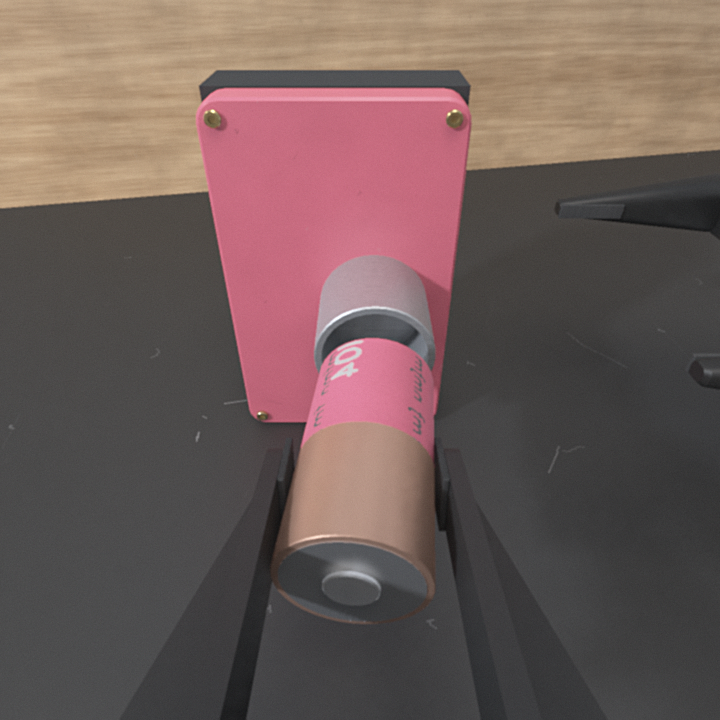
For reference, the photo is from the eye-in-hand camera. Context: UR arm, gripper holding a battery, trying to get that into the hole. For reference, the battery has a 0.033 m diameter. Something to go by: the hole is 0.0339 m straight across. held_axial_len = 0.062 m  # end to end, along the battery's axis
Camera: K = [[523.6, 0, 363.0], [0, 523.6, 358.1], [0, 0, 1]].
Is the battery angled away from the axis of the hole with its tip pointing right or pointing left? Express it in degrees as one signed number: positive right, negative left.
6
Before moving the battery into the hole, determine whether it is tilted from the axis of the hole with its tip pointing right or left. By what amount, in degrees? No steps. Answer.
6° right
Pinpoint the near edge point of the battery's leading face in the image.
[374, 337]
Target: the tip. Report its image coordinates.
[375, 383]
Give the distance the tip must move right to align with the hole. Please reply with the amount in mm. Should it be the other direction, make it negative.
-0.1
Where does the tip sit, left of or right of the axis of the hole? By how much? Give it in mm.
0.1 mm right
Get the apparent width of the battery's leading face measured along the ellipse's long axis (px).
114
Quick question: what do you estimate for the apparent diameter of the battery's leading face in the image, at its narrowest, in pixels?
86
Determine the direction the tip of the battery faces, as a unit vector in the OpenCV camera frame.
[0.10, -0.61, 0.78]
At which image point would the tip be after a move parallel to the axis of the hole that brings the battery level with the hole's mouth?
[374, 349]
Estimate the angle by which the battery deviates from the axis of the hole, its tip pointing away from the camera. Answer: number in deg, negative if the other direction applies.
1
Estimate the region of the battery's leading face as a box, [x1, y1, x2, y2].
[319, 337, 433, 424]
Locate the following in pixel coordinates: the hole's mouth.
[374, 358]
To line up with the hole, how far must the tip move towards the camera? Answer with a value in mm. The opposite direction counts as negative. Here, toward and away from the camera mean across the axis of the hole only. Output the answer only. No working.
-3.6
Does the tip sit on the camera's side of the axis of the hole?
Yes
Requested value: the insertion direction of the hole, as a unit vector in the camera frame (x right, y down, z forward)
[0.00, -0.62, 0.78]
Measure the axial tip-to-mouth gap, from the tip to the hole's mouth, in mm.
16.2
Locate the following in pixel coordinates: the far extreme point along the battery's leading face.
[376, 424]
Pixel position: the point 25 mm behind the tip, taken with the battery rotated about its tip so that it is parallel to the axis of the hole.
[377, 449]
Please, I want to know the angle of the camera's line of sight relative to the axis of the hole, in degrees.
39
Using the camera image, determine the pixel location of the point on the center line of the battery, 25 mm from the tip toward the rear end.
[368, 448]
